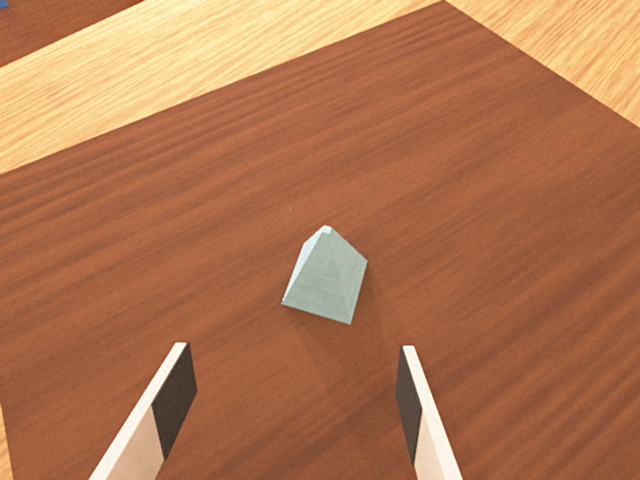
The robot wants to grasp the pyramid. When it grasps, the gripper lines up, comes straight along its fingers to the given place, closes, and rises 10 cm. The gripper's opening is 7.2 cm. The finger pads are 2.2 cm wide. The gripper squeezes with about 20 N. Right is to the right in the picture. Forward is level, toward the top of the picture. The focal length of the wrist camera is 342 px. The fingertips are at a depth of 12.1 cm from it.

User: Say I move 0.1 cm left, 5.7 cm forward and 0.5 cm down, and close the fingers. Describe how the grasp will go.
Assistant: It's held firmly, and lifts cleanly.

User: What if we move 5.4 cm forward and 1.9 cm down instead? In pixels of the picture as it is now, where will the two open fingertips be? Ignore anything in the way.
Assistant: (226, 253) and (377, 255)

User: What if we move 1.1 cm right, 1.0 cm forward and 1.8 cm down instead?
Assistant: (238, 347) and (412, 350)

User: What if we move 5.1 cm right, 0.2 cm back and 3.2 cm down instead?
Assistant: (334, 384) and (502, 386)

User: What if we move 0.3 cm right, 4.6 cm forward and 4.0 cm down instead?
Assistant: (240, 285) and (378, 287)

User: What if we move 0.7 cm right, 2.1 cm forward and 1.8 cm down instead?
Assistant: (232, 322) and (400, 325)
